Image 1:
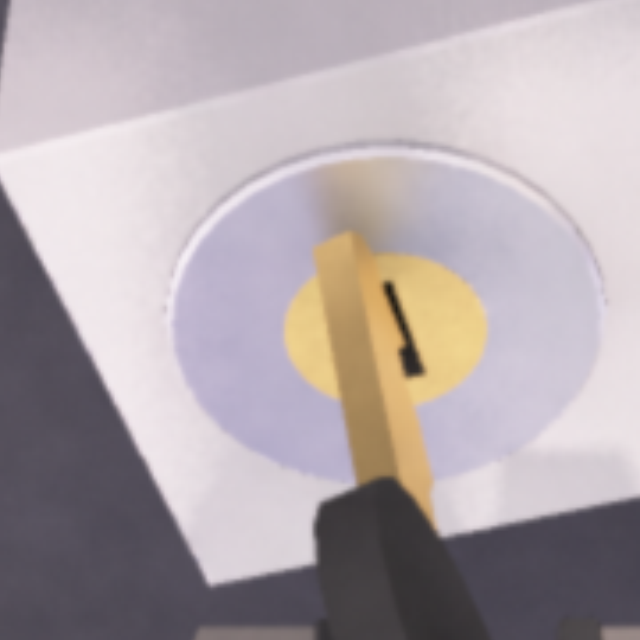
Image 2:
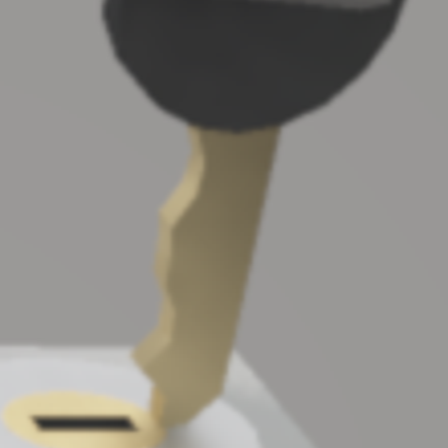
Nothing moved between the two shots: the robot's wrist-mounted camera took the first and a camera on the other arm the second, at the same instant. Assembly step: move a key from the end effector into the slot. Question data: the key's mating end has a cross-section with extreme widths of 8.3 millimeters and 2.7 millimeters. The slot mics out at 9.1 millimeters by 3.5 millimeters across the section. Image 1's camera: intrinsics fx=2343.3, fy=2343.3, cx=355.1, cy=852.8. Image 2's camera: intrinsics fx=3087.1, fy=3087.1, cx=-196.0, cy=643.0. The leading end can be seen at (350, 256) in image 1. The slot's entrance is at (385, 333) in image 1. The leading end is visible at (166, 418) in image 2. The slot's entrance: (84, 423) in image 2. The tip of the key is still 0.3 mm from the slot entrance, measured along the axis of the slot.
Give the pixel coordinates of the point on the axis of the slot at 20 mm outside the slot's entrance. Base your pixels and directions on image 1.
(388, 541)

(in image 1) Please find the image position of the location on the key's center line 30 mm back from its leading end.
(413, 565)

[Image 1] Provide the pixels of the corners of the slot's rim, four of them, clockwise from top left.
(343, 290), (391, 279), (426, 374), (379, 384)

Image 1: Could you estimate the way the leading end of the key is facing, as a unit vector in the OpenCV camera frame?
[-0.13, -0.77, 0.62]

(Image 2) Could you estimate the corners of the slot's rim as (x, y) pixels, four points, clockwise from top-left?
(28, 415), (128, 415), (139, 431), (38, 431)

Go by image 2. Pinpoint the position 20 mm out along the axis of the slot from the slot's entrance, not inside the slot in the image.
(113, 202)

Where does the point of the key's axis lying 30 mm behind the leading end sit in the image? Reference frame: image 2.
(233, 101)

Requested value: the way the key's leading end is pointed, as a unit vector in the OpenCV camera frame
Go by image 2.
[-0.12, 0.82, 0.56]

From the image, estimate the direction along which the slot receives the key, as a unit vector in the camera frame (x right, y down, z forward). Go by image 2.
[-0.08, 0.89, 0.45]

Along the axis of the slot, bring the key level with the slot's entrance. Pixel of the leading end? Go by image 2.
(166, 422)

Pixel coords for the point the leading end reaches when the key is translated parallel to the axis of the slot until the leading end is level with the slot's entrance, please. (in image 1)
(350, 253)

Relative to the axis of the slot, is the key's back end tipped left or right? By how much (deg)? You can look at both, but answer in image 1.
right, 7°

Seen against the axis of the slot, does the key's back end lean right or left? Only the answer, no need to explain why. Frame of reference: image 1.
right

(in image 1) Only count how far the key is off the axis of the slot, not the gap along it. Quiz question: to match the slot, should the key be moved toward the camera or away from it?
Away from it

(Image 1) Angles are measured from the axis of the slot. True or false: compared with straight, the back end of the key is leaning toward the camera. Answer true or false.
true

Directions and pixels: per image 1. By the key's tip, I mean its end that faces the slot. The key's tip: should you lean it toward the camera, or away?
toward

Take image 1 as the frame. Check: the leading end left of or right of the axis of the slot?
left

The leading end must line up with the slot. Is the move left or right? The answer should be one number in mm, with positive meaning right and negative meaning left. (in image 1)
2.4

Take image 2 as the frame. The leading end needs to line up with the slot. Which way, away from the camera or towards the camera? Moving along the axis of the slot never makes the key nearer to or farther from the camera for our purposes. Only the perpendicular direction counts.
towards

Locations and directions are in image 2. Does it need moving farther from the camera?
No.

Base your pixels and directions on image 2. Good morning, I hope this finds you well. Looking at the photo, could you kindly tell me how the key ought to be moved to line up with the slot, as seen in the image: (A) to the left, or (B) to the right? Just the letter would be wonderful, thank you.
A

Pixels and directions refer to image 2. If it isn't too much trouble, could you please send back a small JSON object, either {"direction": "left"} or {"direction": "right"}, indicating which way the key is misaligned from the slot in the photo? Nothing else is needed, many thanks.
{"direction": "right"}
